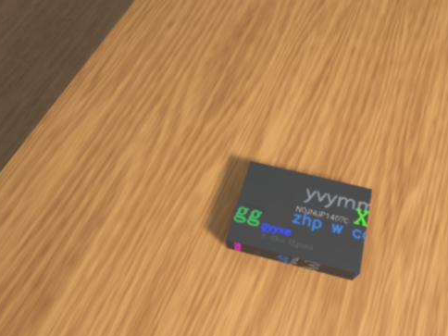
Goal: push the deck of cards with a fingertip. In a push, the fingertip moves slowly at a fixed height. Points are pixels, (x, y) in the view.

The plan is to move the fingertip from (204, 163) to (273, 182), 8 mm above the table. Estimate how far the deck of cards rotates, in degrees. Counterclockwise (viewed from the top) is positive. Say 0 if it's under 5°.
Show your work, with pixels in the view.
In the view, it goes mostly right.
The center of mass is at (299, 218).
The push's line passes above the center of mass.
Pushing right, above the center of mass, turns it clockwise.
Answer: -9
